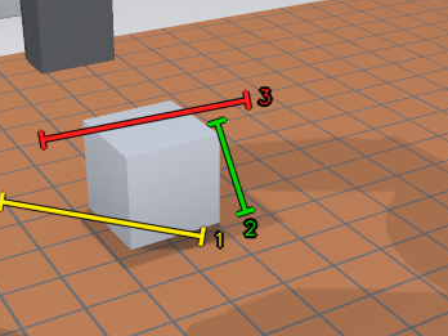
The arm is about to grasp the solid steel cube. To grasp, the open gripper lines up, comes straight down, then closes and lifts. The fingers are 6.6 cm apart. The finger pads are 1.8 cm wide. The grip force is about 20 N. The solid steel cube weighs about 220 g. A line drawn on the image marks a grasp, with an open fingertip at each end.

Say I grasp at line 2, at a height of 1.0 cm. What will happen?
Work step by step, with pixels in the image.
Open fingertips: [216, 122] and [245, 211]
Way in: clear.
The fingers overlap it by 2.0 cm from their tips.
They meet a corner or a slope.
That's too steep for friction to hold.
Answer: It slips out as the fingers close.
